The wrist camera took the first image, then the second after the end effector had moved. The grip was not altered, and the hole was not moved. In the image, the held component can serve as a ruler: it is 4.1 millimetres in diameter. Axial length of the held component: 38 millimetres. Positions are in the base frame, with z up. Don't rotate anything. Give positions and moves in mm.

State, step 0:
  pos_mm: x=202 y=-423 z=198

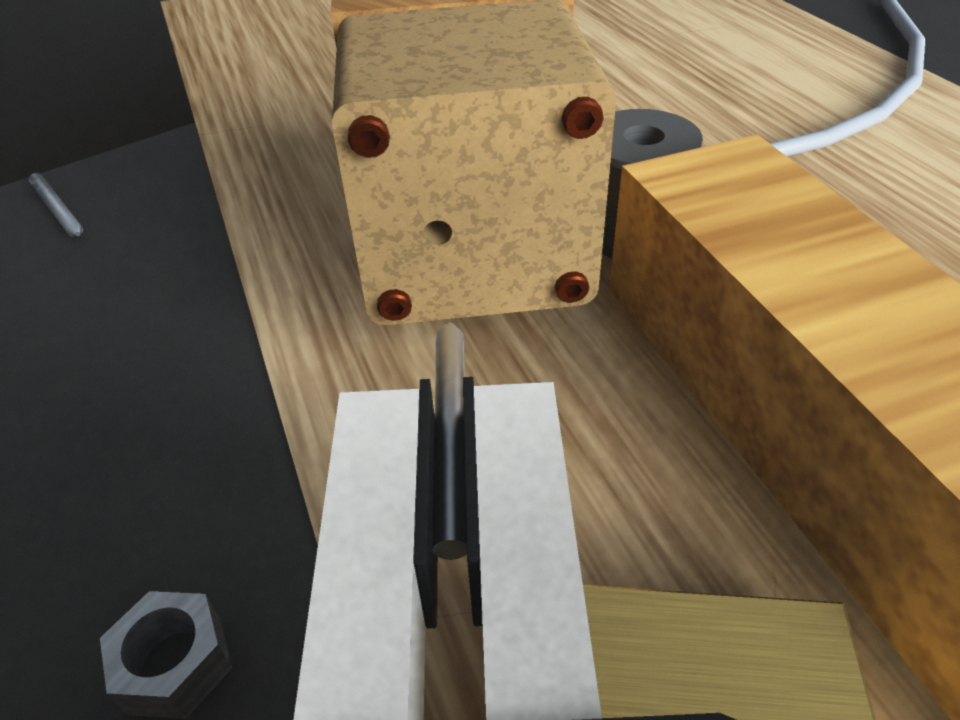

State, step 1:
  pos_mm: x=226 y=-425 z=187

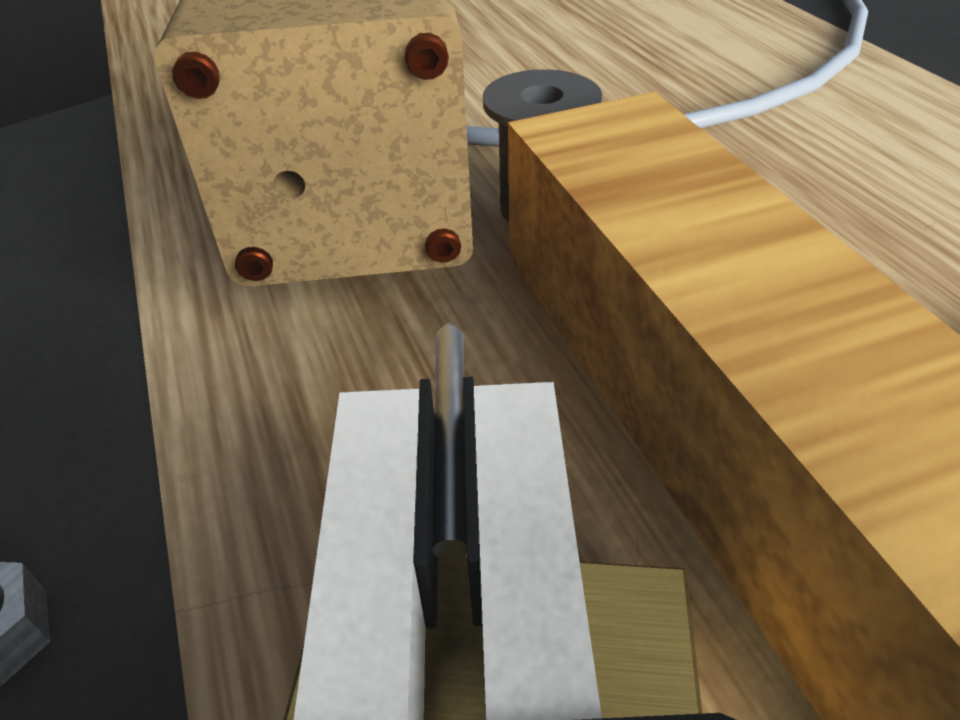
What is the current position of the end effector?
x=226 y=-425 z=187

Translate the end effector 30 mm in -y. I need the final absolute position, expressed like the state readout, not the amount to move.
x=226 y=-455 z=187
